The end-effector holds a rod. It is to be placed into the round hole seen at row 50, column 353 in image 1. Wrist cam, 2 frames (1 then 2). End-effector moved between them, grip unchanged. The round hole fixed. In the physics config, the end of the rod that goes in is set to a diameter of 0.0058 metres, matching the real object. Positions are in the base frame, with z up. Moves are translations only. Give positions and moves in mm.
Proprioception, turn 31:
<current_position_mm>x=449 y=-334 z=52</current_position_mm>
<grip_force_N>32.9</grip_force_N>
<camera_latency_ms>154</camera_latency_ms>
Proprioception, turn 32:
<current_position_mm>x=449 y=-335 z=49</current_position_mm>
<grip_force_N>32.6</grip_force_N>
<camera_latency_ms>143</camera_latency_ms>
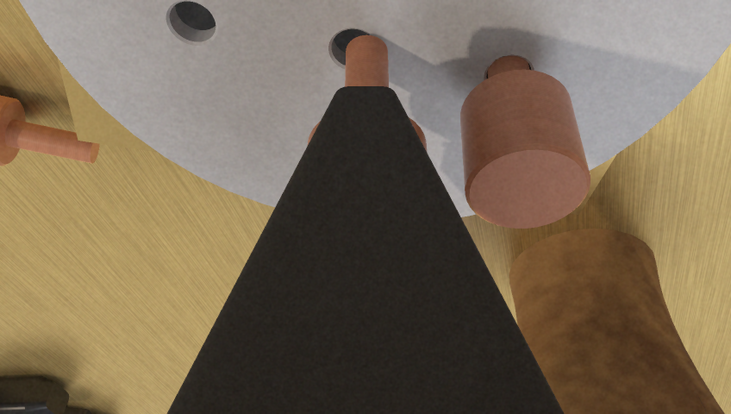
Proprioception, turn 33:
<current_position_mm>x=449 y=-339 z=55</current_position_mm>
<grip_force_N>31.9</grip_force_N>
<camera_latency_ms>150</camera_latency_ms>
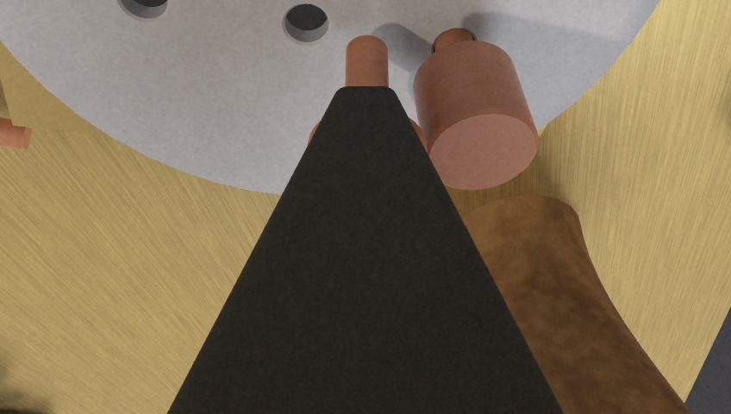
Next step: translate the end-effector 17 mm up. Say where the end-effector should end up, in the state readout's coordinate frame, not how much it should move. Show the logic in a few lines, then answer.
Now at x=449 y=-339 z=55
Move by x=0 y=0 z=17
x: 449 + 0 = 449
y: -339 + 0 = -339
z: 55 + 17 = 72
=> x=449 y=-339 z=72
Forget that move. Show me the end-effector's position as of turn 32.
x=449 y=-335 z=49
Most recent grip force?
31.9 N
